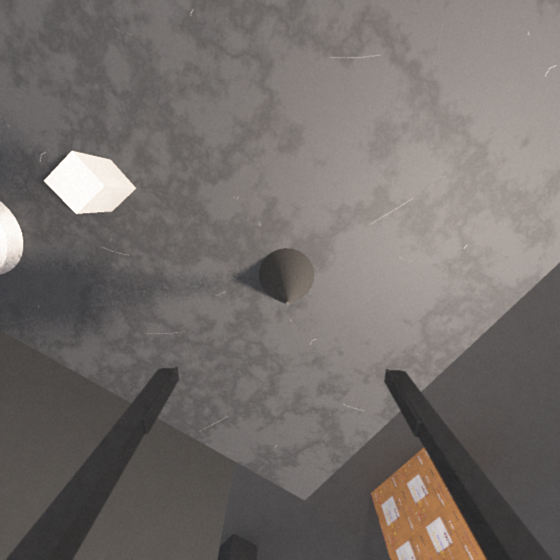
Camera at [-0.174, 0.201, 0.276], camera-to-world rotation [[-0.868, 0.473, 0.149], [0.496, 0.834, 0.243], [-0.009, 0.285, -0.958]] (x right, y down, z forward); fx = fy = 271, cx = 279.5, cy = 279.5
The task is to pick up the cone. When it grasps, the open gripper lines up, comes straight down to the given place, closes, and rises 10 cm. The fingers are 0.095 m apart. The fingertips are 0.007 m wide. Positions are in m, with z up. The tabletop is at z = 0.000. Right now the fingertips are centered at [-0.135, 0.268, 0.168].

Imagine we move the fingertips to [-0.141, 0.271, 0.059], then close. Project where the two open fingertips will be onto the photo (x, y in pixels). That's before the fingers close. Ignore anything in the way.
[233, 293] and [346, 294]

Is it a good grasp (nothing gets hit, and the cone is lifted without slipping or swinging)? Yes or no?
Yes

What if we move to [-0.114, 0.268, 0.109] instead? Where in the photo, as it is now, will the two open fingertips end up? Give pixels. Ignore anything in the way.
[185, 332] and [324, 334]

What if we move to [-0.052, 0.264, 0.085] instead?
[129, 348] and [247, 349]

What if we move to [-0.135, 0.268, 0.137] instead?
[198, 339] and [364, 340]

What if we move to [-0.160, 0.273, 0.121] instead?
[244, 315] and [398, 316]
